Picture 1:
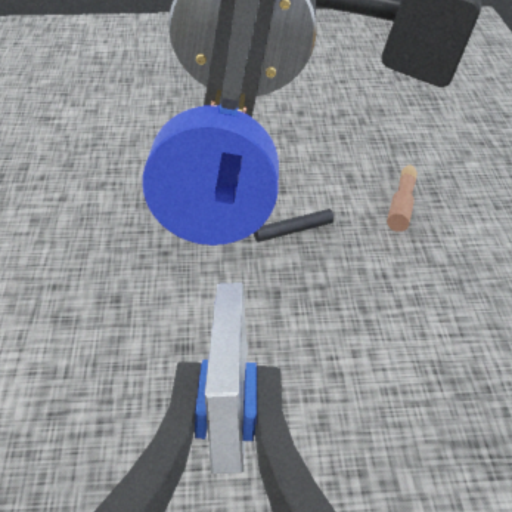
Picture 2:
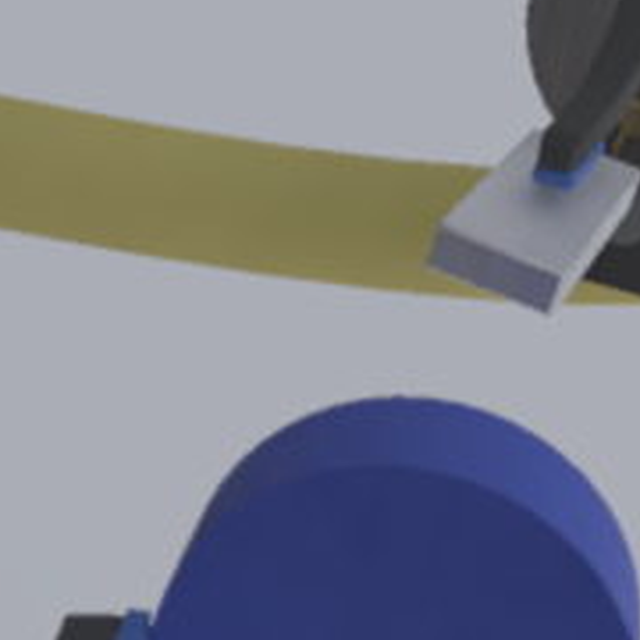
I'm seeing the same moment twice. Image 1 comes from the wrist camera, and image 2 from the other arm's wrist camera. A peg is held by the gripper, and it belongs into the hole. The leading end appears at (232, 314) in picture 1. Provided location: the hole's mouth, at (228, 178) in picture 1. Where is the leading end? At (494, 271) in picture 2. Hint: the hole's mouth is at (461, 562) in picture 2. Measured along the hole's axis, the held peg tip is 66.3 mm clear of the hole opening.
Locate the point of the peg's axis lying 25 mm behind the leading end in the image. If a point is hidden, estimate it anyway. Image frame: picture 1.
(228, 366)

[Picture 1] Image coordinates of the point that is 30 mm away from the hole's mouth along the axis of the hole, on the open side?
(220, 227)

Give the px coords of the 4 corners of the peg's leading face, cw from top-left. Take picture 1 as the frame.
(218, 284), (241, 283), (245, 344), (222, 346)

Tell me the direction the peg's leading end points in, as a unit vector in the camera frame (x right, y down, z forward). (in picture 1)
[-0.01, -0.27, 0.96]

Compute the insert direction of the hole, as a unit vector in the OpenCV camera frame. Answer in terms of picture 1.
[0.03, -0.44, 0.90]

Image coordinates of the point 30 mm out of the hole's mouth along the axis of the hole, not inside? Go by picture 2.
(486, 434)

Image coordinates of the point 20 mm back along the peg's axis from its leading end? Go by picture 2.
(532, 225)

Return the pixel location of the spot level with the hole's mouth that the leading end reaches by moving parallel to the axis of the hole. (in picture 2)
(442, 500)

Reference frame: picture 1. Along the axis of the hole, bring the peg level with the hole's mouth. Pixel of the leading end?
(245, 188)

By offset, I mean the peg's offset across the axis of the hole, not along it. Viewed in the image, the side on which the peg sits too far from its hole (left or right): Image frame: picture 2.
Left

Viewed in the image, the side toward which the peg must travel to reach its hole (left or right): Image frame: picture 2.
Right

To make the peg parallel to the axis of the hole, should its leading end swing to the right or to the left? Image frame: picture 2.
right

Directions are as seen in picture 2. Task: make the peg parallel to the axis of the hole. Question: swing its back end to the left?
yes

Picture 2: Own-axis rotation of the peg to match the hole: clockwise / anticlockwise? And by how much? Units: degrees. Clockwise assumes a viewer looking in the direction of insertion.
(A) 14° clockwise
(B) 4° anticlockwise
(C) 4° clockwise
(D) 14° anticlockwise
A

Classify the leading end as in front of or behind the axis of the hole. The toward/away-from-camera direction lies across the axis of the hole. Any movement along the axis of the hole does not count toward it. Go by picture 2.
in front

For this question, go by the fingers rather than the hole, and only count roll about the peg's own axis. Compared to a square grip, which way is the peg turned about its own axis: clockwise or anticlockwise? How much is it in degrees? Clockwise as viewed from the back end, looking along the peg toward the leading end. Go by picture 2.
7° anticlockwise
